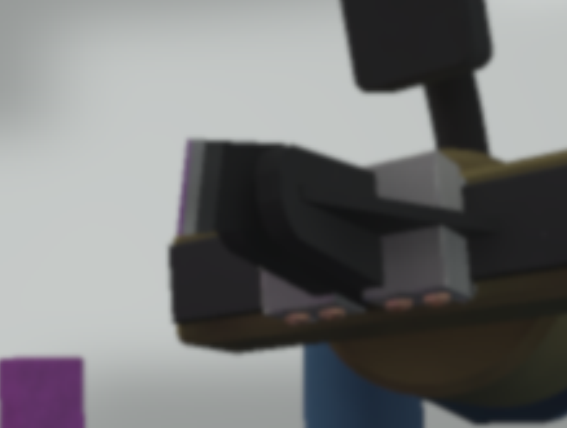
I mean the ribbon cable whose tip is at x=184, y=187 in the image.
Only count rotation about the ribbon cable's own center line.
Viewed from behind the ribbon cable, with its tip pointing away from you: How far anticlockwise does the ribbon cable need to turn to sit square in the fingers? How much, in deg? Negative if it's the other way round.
-18
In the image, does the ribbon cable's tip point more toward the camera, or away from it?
Toward
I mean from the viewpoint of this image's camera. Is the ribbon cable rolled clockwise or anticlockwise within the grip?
Clockwise
